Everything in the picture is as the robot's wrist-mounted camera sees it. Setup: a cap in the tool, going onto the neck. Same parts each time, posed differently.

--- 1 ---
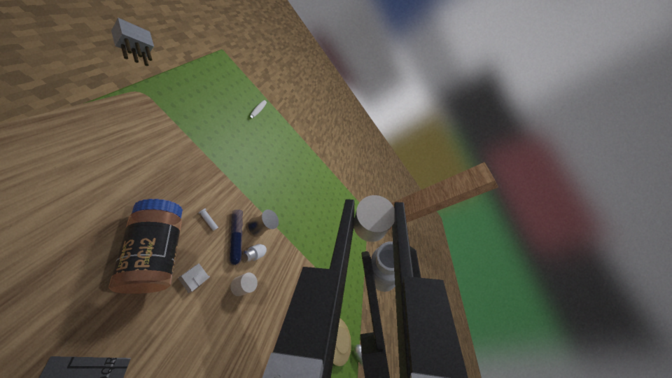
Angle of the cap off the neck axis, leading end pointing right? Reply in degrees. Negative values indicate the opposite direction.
-8
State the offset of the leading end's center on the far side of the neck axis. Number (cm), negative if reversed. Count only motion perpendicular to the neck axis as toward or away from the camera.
1.73
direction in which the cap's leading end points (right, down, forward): [-0.05, 0.46, 0.89]

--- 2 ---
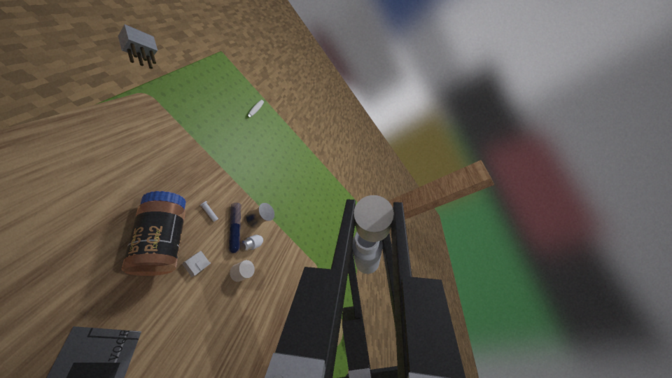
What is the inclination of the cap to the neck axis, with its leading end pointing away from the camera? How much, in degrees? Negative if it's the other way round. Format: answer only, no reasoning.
0
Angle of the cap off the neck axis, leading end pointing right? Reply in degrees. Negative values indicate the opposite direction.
0
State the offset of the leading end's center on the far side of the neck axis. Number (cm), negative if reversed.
0.12
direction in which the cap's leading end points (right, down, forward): [0.09, 0.47, 0.88]
